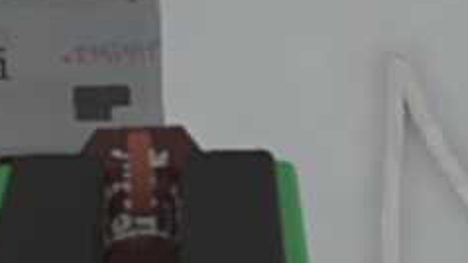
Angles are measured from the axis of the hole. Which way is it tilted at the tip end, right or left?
left

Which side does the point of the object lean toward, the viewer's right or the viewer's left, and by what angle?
The viewer's left, 2.6°

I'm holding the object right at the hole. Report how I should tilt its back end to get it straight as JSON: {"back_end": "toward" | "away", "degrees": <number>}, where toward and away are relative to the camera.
{"back_end": "toward", "degrees": 5.9}

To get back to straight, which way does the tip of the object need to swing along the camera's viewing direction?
Away from the camera

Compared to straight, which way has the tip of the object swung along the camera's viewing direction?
Toward the camera

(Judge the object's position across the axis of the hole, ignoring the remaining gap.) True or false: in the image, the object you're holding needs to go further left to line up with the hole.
True

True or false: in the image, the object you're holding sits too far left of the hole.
False

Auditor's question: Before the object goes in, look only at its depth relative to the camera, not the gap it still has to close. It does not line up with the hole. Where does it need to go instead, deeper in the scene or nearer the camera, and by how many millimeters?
Deeper in the scene, 0.7 mm

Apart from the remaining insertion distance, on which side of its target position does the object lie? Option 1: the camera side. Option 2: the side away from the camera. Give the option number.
1
